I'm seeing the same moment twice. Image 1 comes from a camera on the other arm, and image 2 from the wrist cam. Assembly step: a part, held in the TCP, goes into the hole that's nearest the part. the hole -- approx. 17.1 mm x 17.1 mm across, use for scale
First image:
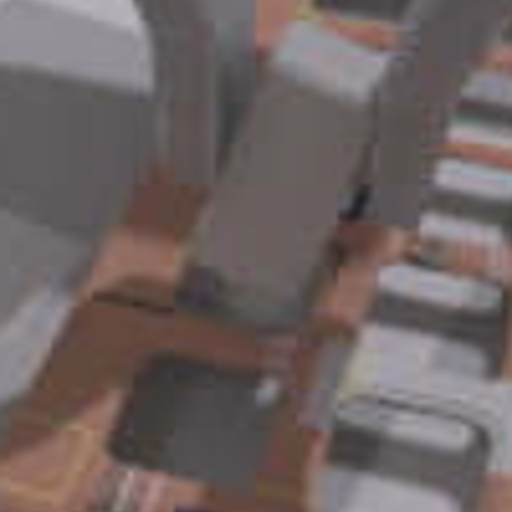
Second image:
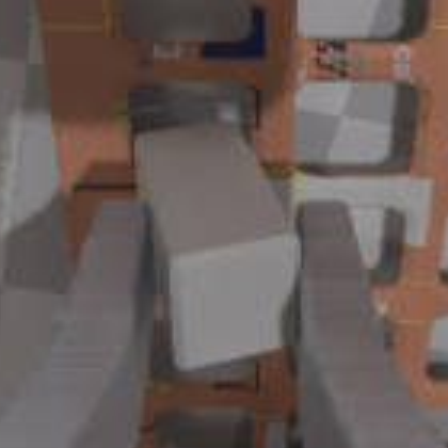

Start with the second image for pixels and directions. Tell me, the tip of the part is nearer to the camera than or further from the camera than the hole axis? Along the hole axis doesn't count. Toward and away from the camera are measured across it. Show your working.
The second image: tip at (187, 169), hole at (190, 134)
The first image: tip at (250, 256), hole at (254, 271)
Let g be the gap along the axis, d the offset away from the second image's camera, and s the offset to the right in the second image
s ≈ 0.1 mm
In the second image it looks 4.6 mm out along the axis: 0.65 g + 0.76 d = 4.6
In the first image it looks 1.7 mm out along the axis: 0.72 g - 0.65 d - 0.24 s = 1.7
Solving: g = 4.4 mm, d = 2.3 mm
Answer: further

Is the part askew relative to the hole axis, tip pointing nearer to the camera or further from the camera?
further

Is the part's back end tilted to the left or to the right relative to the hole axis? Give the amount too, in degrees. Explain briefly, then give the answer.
Tip at (187, 169)
20 mm back along its center line: (221, 259)
If it were straight, that would be at (174, 291)
The difference has a component of 42.5 px to the right
At about 8.75 px/mm, that's 42.5 / 8.75 = 4.9 mm
Its back end leans asin(4.9 / 20) = 14° that way, so its tip points to the left
Answer: right, 14 deg

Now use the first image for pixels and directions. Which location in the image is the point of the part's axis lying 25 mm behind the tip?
(328, 86)

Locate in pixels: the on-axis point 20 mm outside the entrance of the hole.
(261, 145)

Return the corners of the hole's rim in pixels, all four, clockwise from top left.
(209, 213), (337, 241), (305, 336), (166, 303)

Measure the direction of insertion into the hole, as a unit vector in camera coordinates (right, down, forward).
[-0.04, 0.80, 0.60]

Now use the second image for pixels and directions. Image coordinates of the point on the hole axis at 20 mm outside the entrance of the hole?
(178, 246)

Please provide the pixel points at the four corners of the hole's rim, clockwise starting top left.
(124, 84), (251, 84), (251, 181), (132, 181)

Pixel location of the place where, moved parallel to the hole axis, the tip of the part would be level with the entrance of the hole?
(189, 147)

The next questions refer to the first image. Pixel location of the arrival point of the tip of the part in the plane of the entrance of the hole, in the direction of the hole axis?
(248, 283)
